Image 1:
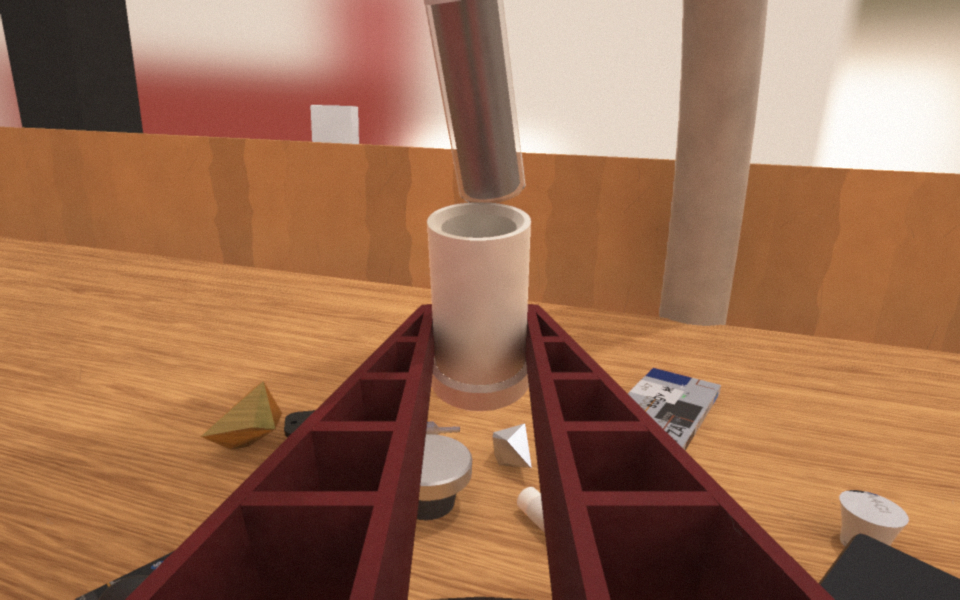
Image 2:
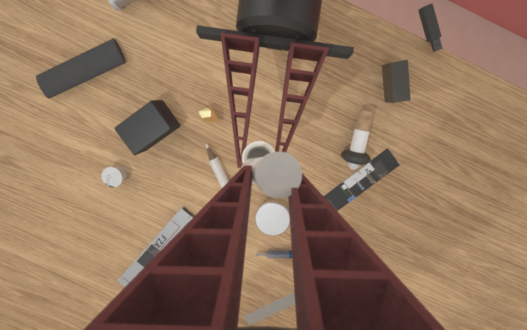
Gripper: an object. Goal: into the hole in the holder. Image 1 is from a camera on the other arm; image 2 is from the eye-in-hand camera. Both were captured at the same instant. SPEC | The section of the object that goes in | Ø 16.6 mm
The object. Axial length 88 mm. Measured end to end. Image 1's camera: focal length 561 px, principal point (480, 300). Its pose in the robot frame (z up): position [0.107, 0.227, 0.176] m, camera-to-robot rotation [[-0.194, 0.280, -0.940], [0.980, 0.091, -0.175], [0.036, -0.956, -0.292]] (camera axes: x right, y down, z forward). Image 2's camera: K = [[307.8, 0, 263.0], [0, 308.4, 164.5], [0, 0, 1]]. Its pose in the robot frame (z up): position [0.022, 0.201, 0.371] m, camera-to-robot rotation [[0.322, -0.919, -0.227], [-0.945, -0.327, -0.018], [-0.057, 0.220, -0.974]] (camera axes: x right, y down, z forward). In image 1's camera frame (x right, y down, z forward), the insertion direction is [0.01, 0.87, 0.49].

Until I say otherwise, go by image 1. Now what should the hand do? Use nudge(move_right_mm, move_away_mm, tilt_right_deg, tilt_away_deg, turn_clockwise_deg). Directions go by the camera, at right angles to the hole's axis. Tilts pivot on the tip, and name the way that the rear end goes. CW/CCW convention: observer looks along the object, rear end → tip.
nudge(-3.4, -8.8, 8, 1, 0)
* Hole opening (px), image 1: (478, 219)
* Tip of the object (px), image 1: (492, 192)
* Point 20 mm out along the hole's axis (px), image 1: (478, 135)
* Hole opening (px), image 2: (259, 158)
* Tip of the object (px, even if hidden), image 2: (252, 169)
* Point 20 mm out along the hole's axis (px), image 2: (259, 158)
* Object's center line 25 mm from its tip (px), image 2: (257, 170)
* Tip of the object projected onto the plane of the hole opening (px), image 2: (252, 169)
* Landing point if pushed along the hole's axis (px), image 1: (492, 207)
